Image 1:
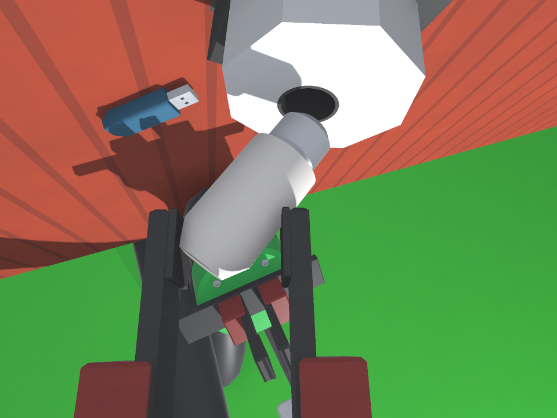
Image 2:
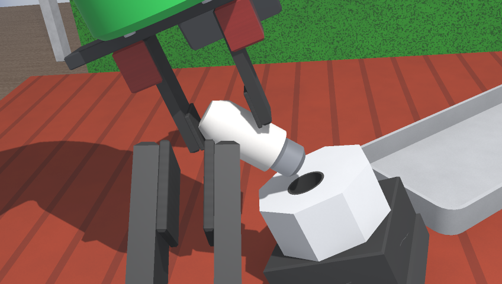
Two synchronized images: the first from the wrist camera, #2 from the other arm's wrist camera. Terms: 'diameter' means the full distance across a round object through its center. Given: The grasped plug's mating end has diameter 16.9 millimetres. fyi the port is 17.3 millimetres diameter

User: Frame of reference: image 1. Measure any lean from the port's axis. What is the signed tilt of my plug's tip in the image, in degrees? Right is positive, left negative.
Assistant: 34°
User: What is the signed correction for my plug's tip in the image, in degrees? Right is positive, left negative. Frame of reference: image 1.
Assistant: -34°
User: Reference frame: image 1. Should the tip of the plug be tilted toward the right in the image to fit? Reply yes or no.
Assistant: no
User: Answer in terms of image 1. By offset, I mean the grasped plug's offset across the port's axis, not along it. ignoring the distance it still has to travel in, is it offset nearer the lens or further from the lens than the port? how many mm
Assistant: nearer the lens, 2.2 mm
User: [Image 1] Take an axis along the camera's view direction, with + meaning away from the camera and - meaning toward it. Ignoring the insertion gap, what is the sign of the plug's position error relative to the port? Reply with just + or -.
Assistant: -
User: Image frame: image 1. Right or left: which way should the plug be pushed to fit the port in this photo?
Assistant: It should be pushed to the left.
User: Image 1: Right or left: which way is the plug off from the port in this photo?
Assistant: It's off to the right.
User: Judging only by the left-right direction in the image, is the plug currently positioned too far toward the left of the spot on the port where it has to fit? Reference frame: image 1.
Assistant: No
